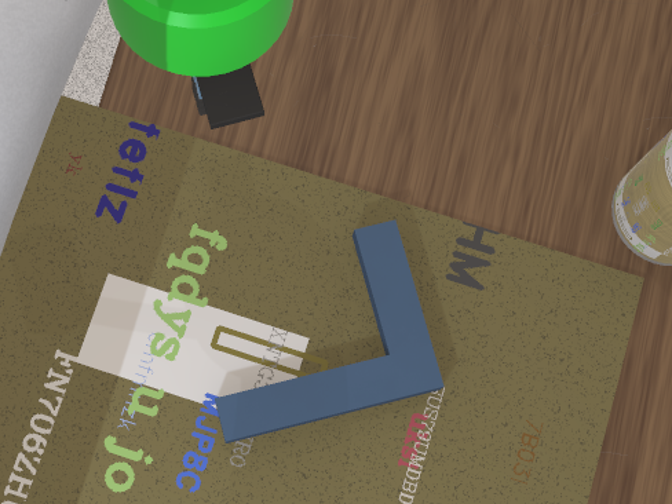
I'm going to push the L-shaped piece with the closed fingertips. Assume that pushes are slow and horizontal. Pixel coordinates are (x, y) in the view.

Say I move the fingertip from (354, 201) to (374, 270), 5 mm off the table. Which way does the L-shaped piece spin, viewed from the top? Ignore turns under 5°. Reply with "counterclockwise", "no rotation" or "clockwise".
clockwise
